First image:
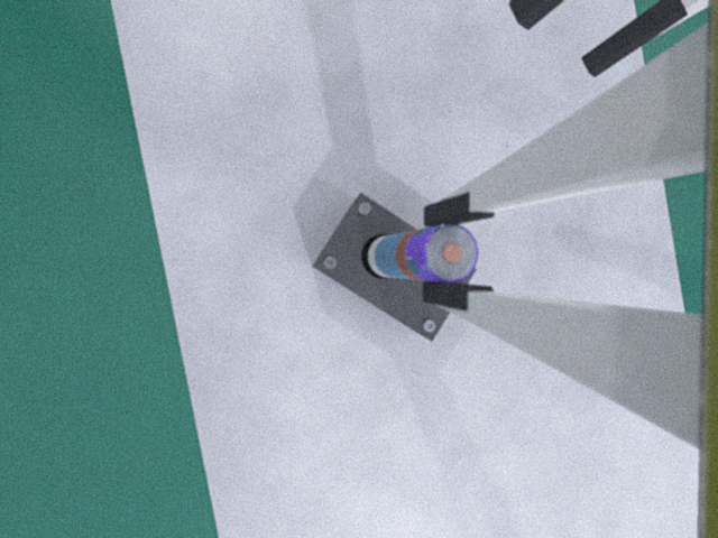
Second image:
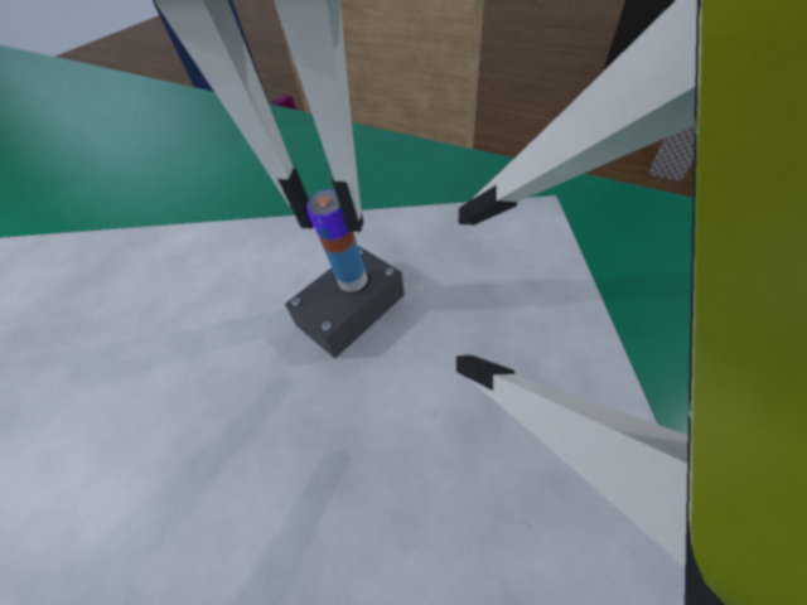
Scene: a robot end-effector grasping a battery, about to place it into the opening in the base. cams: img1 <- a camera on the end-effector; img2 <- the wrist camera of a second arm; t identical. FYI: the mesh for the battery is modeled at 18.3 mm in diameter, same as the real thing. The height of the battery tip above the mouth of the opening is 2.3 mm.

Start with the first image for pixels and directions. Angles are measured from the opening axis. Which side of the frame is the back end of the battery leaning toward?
Right

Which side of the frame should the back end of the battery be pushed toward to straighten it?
Left

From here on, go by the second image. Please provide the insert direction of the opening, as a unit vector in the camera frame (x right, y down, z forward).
[0.08, 0.61, 0.79]

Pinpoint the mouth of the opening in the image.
x=354, y=280

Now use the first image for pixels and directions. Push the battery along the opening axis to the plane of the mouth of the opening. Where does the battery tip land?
x=386, y=256

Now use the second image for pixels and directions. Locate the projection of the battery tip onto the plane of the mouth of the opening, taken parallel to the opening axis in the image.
x=353, y=282

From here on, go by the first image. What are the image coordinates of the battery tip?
x=387, y=256

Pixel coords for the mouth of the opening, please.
x=383, y=256

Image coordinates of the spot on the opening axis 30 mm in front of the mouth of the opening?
x=397, y=254

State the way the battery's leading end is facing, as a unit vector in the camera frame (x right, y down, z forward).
[-0.24, -0.01, 0.97]

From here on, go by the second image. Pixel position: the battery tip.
x=353, y=280

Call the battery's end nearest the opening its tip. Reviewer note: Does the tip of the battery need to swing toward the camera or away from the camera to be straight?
The tip needs to swing 6° toward the camera.
